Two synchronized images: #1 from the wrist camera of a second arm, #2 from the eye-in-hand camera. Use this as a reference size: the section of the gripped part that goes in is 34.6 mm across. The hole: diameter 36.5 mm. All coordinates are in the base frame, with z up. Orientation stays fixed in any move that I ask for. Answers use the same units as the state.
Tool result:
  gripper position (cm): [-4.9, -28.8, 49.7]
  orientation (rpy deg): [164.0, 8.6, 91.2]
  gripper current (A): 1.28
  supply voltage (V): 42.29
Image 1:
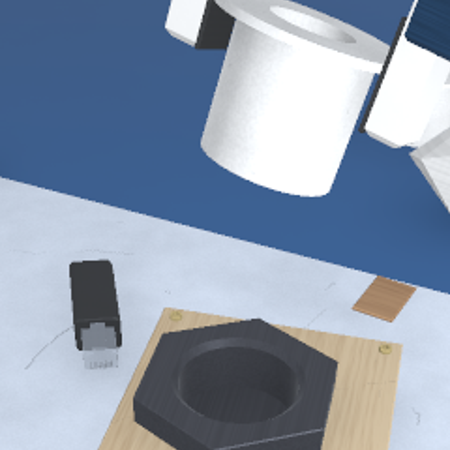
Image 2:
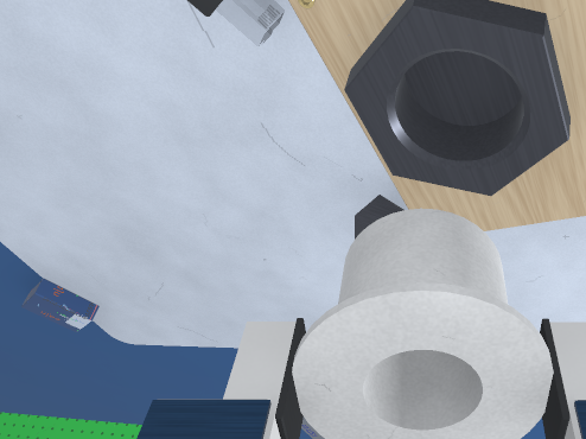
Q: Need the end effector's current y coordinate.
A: -28.8 cm

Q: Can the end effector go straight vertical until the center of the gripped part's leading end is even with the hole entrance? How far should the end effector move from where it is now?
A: [0.0, 0.0, -6.3]

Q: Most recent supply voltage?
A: 42.29 V
